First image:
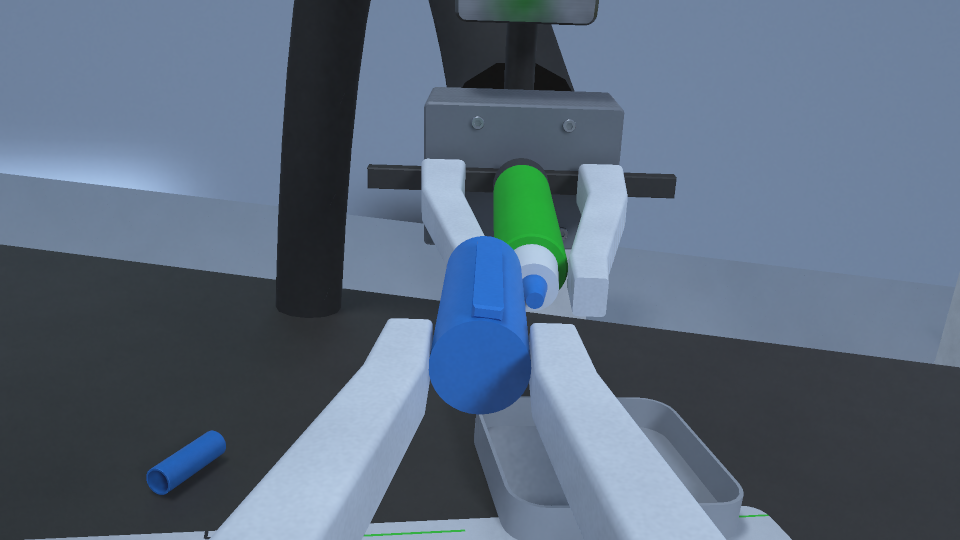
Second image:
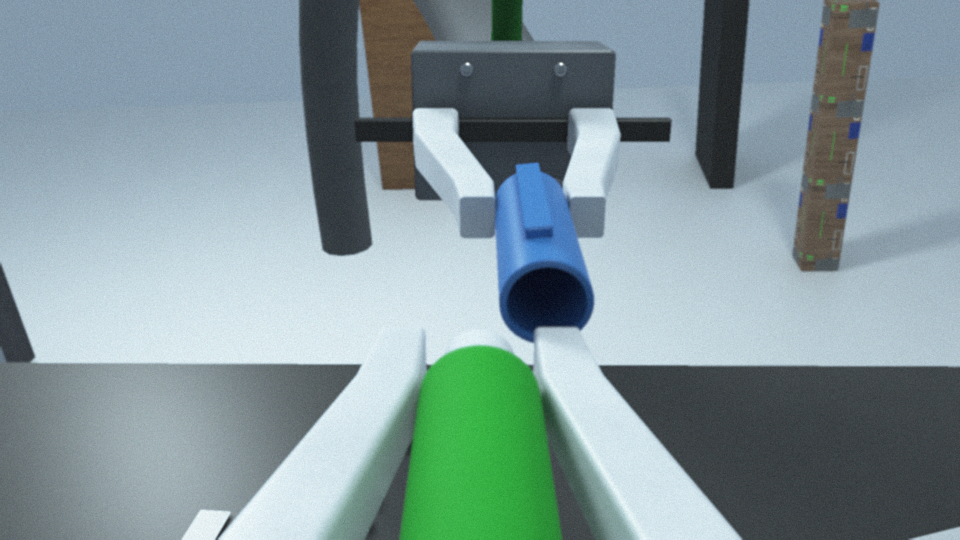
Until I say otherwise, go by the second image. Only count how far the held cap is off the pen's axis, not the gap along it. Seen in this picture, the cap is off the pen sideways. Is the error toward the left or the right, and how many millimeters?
Toward the right, 13.5 mm
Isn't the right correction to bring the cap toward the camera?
No
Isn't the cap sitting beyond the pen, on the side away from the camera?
No
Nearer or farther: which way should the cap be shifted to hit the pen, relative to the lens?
Farther
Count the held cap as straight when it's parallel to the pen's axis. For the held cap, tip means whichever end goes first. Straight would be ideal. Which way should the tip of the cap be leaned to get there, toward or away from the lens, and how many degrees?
Toward the lens, 3°
